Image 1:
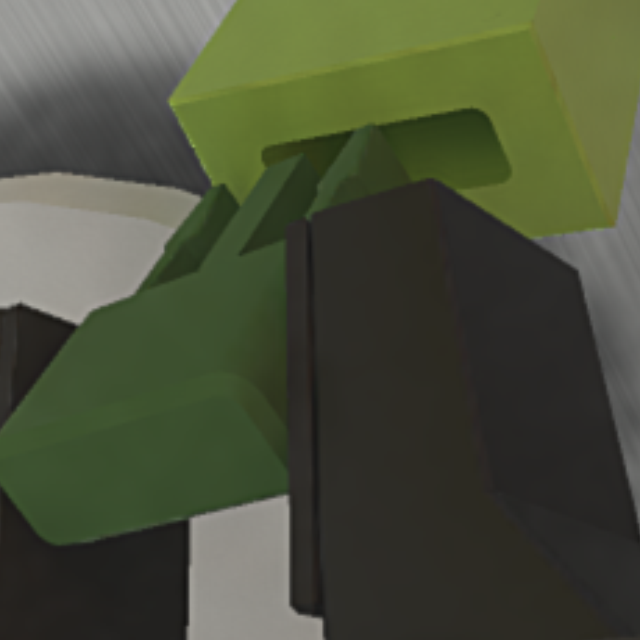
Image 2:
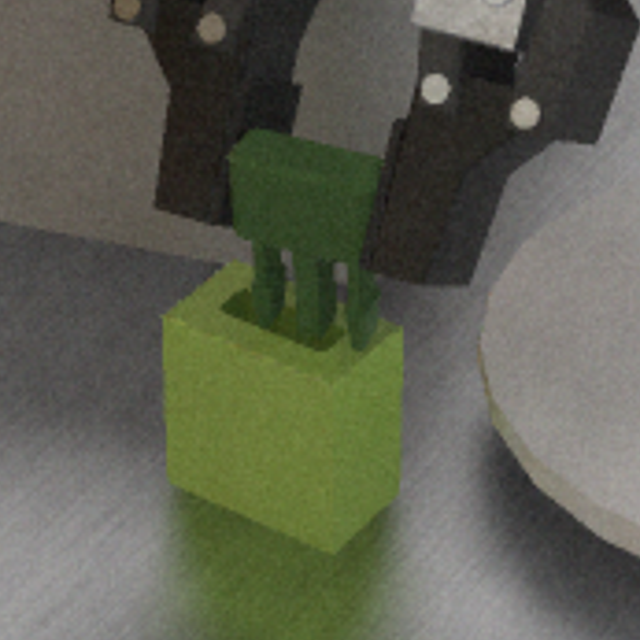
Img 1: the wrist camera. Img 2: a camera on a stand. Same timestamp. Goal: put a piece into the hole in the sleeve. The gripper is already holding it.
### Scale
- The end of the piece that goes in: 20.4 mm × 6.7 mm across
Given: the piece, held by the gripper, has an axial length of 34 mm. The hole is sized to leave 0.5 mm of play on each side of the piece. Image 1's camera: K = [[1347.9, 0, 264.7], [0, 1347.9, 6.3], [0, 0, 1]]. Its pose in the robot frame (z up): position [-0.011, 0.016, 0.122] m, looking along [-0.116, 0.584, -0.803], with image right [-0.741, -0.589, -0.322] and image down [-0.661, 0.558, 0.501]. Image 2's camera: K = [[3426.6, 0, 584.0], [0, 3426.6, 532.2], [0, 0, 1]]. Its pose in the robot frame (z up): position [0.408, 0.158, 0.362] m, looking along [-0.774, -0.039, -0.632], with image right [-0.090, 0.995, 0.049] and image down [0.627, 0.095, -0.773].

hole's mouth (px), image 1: (382, 164)
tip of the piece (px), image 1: (308, 188)
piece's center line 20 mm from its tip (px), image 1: (218, 336)
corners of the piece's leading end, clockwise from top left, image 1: (207, 189), (374, 121), (416, 187), (247, 249)
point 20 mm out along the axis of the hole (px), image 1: (312, 328)
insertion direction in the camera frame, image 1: [0.32, -0.50, 0.80]
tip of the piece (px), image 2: (317, 326)
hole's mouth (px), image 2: (282, 320)
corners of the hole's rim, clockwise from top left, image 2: (215, 309), (242, 287), (350, 331), (323, 354)
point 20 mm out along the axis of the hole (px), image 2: (281, 217)
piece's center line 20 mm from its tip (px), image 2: (311, 228)
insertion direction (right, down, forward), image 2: [-0.05, 0.77, 0.63]
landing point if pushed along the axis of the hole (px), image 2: (317, 333)
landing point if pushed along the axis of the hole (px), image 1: (313, 178)

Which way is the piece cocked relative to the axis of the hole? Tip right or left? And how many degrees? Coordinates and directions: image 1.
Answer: 3° right

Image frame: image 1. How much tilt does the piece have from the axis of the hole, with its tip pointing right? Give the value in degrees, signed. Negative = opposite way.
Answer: 3

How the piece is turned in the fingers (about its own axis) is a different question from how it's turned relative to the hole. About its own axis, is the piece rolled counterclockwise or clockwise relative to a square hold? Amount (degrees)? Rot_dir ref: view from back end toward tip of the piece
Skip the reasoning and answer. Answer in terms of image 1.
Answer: 3° counterclockwise

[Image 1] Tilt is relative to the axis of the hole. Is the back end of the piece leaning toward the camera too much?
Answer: Yes

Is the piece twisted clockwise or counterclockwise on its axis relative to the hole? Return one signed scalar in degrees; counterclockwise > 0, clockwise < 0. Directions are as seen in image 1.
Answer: 11

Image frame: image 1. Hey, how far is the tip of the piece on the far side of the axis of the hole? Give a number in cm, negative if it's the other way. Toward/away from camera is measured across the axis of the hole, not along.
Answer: 0.5

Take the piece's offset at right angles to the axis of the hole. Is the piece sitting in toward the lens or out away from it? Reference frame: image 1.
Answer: out

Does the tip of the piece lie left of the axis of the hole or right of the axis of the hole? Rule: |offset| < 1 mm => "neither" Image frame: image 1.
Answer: left

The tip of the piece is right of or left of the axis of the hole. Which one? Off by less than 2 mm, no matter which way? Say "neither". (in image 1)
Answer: left
